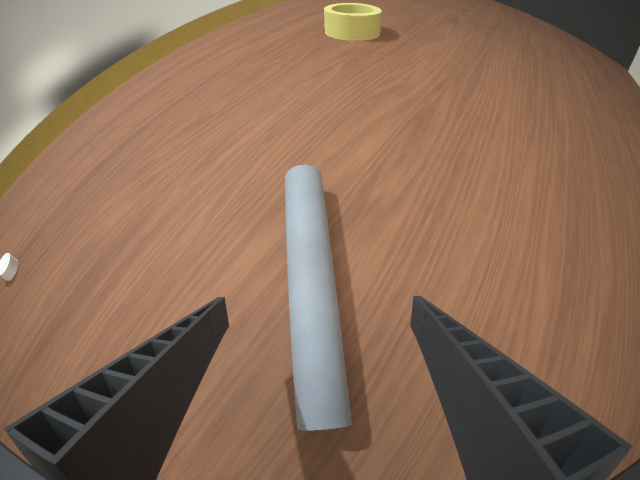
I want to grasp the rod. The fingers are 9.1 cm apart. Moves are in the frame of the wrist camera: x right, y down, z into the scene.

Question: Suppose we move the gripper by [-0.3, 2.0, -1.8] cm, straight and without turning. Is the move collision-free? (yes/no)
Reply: yes

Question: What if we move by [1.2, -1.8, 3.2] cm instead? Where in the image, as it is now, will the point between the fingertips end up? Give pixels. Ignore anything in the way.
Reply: [339, 270]

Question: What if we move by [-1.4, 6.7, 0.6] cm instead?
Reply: [292, 422]

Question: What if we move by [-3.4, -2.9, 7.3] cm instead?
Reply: [271, 248]

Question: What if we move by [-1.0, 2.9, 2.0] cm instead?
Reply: [301, 354]
